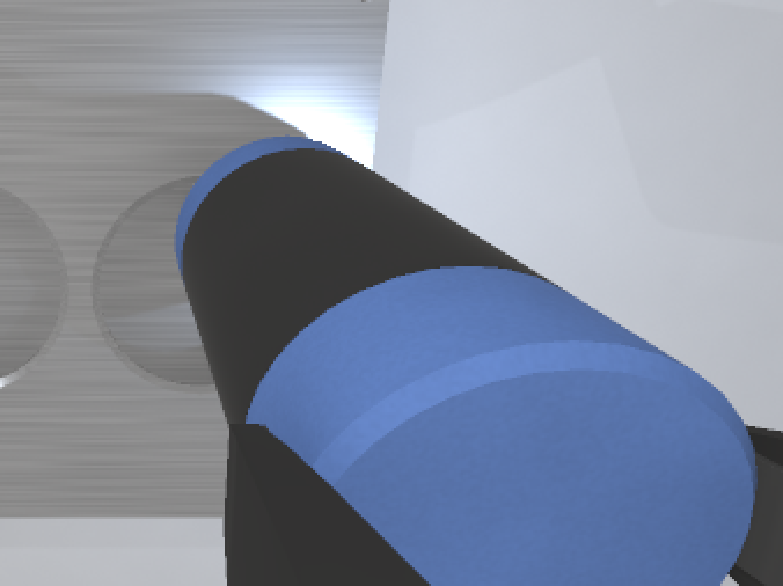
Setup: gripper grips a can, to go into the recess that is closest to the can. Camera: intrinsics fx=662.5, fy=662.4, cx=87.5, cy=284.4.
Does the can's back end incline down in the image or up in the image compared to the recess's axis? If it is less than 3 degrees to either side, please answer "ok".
Down
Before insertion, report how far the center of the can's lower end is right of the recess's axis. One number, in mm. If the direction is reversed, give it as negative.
+16.5
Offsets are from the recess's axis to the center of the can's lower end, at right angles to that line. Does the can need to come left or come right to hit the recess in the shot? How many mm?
Left, 16.5 mm
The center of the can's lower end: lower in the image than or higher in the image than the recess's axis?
Higher
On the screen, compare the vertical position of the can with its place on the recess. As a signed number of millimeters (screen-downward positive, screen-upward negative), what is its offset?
-15.8 mm
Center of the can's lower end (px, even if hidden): (273, 234)
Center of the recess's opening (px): (205, 289)
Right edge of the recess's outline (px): (311, 289)
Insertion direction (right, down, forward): [0.01, -0.26, 0.97]
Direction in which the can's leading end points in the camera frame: [0.01, -0.40, 0.92]
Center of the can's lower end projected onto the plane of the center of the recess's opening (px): (270, 232)
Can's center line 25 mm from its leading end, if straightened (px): (303, 255)
